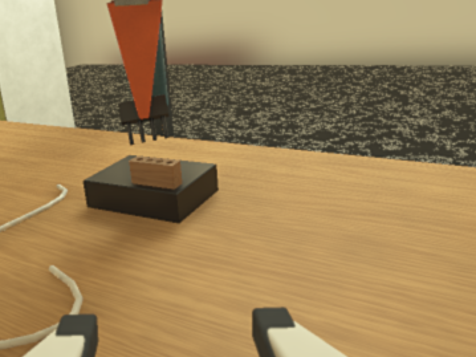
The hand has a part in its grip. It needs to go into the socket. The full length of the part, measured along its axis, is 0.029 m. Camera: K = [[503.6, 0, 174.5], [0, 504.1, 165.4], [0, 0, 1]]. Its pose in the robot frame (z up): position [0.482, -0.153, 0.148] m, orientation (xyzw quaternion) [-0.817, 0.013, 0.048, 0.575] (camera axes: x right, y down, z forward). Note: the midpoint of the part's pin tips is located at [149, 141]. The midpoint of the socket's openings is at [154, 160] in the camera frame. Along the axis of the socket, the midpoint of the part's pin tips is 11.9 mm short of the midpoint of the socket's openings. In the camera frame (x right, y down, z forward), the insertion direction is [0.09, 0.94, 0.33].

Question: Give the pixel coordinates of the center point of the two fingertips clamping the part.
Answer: [144, 114]
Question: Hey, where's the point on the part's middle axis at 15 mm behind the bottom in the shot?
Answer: [145, 120]
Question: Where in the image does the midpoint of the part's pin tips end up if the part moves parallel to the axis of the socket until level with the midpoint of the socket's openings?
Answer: [151, 157]
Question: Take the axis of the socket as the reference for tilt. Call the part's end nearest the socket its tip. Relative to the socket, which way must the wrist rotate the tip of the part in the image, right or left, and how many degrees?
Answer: Left, 3.6 degrees
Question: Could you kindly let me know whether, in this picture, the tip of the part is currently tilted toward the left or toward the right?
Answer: The tip is tilted toward the right.
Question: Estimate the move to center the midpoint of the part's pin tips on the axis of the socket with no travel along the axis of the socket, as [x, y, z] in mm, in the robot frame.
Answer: [2.6, -6.8, 0.0]
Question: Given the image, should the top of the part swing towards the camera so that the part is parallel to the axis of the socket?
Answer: Yes
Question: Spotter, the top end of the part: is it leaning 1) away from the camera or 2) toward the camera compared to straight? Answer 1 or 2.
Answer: 1
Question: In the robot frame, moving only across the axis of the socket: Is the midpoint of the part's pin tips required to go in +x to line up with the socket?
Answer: Yes
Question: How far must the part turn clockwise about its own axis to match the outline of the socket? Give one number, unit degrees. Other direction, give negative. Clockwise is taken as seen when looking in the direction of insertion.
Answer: 32.2
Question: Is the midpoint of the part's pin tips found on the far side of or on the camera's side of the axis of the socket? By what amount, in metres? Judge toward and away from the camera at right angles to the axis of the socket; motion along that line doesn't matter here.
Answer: Hard to tell from this view: somewhere between 0.0010 m to the camera's side and 0.0120 m to the far side. A closer look or another angle would help.
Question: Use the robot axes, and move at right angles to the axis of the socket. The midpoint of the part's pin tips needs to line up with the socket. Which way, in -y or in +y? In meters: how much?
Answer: Hard to tell from this view: somewhere between 0.0150 m -y and 0.0030 m -y. I'd look again from closer, or from another side.
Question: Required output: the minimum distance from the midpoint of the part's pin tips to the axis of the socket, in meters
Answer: 0.0072 m
